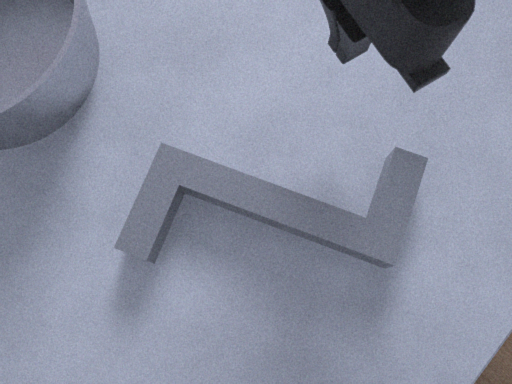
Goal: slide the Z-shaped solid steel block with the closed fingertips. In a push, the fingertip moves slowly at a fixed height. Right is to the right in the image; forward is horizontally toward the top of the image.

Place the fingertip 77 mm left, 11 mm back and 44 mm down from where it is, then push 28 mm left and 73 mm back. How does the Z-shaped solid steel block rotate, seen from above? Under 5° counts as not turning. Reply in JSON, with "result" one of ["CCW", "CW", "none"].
{"result": "CCW"}
